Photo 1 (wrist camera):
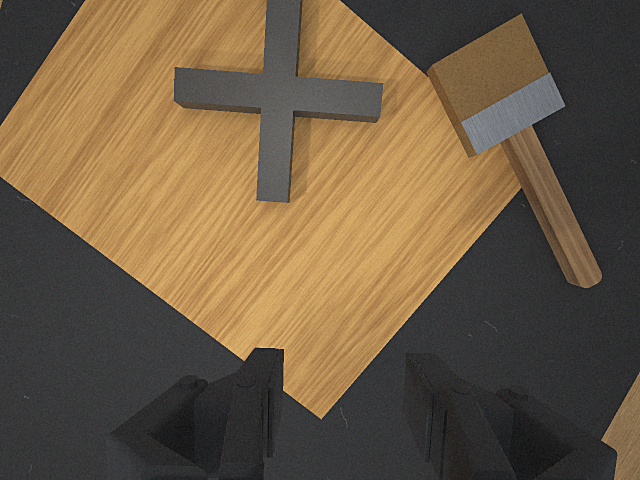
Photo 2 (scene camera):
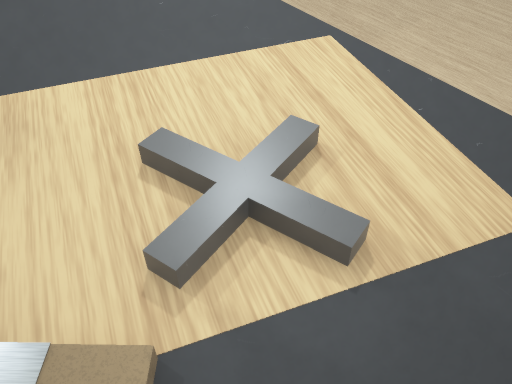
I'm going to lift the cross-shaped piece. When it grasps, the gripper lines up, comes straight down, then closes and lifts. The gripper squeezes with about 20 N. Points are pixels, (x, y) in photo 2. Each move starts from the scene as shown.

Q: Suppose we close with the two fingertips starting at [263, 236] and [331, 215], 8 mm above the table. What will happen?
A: A finger hits the cross-shaped piece on the way in.

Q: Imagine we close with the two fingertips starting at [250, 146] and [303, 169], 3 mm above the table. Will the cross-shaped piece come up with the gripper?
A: Yes.

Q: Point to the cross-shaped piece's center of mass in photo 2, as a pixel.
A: [243, 188]

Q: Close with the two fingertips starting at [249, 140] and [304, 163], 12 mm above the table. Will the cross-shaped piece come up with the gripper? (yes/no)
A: yes

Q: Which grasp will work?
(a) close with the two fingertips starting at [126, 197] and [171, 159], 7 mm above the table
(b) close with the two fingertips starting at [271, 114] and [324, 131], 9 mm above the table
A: (b)

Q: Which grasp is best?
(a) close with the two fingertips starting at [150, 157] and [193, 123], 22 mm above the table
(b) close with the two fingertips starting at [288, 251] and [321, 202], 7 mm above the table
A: (b)
